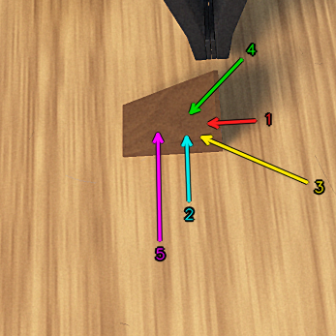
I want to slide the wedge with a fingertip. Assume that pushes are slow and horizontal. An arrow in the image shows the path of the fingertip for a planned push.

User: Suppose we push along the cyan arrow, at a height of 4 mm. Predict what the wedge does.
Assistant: It slides along with almost no turn.

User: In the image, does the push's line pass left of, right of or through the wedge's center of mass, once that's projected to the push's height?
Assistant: Through it

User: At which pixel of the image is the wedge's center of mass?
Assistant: [183, 120]
